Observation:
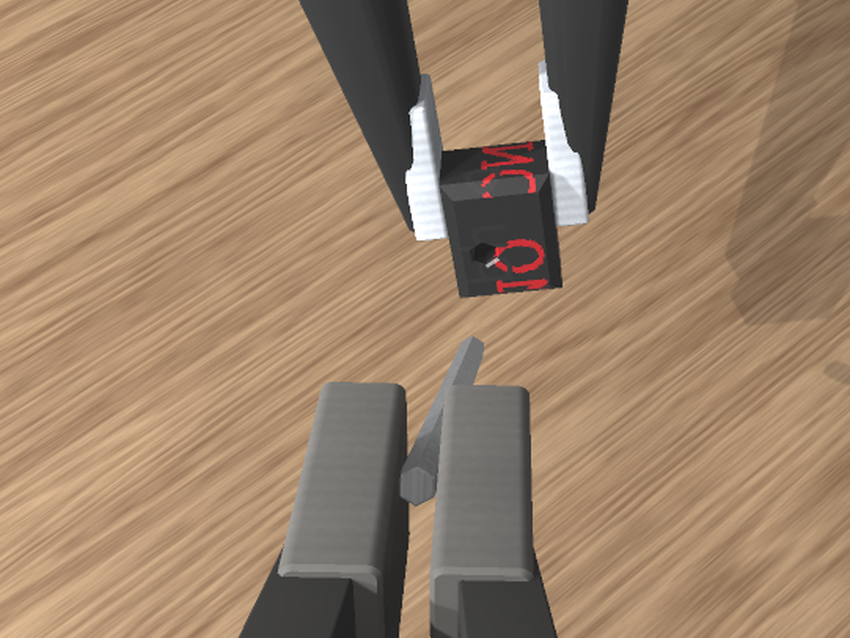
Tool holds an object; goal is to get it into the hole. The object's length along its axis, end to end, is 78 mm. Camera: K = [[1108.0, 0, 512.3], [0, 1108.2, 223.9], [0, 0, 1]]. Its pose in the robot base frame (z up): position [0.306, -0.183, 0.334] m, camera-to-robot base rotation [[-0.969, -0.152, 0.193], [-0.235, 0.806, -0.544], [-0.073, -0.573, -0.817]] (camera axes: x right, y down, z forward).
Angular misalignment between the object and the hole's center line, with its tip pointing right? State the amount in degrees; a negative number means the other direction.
4.1

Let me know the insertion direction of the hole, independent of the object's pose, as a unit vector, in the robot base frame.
[0.26, -0.90, -0.36]

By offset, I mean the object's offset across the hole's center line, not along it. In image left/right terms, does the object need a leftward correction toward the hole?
No

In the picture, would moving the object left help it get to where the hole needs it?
No

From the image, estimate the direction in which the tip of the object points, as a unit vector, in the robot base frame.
[0.16, -0.62, -0.76]

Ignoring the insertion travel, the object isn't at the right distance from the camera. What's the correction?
Bring it closer to the camera.

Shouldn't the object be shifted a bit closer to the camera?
Yes

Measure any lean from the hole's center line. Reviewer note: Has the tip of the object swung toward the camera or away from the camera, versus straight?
The tip has swung 28.6° away from the camera.

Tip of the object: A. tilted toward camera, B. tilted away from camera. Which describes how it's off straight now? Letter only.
B

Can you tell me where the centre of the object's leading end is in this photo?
[472, 348]

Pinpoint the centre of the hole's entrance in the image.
[484, 254]

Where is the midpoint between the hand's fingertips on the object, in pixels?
[426, 464]

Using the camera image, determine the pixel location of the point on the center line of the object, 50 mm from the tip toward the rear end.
[443, 421]

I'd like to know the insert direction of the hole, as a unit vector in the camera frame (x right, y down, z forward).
[-0.01, -0.56, 0.83]

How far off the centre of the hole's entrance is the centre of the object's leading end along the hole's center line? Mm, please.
29 mm

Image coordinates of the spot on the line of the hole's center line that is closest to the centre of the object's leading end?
[482, 345]

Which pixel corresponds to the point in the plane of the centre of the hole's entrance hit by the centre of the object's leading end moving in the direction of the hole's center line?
[475, 257]
